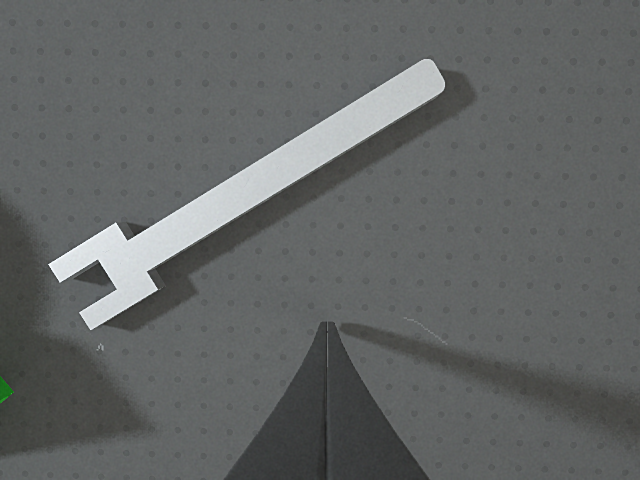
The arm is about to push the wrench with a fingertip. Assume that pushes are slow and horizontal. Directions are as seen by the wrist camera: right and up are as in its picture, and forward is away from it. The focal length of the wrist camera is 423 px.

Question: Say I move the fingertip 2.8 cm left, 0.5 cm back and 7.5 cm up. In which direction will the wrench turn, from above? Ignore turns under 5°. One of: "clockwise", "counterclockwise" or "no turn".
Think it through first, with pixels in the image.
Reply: The push goes from [327, 325] to [252, 127].
In the image, it goes mostly up.
The center of mass is at [234, 198].
The push's line passes right of the center of mass.
Pushing up, right of the center of mass, turns it counterclockwise.
Answer: counterclockwise

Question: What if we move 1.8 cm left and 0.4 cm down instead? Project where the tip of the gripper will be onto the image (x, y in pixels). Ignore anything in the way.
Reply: [279, 335]
